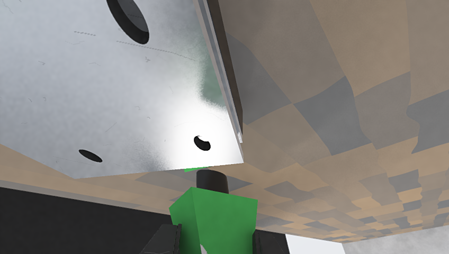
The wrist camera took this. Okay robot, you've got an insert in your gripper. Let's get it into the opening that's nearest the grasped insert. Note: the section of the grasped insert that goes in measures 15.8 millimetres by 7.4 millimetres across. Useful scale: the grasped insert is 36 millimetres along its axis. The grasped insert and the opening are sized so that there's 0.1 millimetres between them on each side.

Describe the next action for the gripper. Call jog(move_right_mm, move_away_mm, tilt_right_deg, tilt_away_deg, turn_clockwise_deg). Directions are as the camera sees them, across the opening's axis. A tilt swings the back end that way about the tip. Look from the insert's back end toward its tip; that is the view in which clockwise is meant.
jog(-5.0, 1.2, -5, 8, 44)
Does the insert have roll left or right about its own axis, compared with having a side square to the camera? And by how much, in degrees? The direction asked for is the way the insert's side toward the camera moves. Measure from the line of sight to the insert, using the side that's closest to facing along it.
Right, 34°
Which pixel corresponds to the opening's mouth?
(202, 143)
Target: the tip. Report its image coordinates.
(211, 174)
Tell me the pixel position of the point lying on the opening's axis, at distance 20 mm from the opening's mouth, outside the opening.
(200, 182)
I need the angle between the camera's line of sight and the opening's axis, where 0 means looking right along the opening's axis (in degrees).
61°
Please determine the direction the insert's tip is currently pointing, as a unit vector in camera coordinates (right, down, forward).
[-0.11, -0.74, 0.66]
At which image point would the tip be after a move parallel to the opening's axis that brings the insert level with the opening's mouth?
(212, 142)
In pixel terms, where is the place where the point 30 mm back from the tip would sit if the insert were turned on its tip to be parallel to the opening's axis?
(210, 249)
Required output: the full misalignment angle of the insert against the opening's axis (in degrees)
9°
